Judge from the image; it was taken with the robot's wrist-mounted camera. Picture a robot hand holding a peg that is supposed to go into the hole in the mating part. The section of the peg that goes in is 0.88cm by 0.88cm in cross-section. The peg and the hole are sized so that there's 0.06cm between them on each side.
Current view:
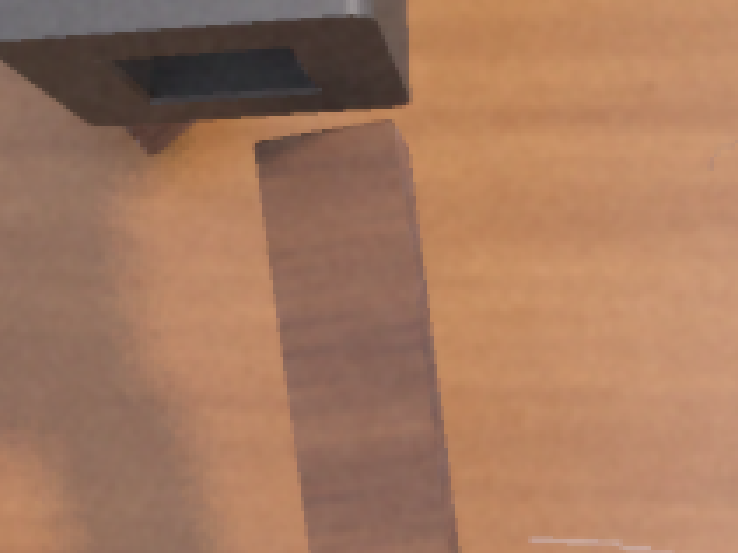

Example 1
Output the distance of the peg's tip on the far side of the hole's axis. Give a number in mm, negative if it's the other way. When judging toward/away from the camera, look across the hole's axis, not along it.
9.5
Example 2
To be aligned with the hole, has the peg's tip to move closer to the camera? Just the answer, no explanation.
yes
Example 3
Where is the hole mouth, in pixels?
(215, 77)
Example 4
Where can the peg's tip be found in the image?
(333, 143)
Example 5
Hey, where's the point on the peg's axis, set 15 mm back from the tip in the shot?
(364, 377)
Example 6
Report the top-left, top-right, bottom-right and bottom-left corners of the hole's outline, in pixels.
(107, 61), (286, 48), (314, 92), (153, 103)
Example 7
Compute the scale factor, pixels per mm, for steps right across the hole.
17.2
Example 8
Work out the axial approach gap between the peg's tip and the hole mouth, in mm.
1.9
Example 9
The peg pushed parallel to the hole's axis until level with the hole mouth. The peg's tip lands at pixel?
(332, 112)
